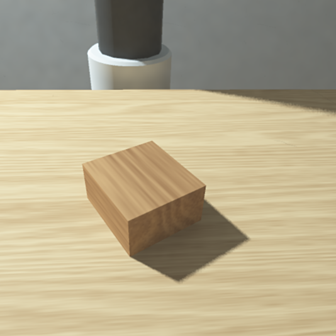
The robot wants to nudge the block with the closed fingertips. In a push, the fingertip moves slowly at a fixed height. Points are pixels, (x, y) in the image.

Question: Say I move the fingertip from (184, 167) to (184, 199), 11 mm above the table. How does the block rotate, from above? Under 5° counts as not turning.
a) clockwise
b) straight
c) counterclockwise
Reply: a
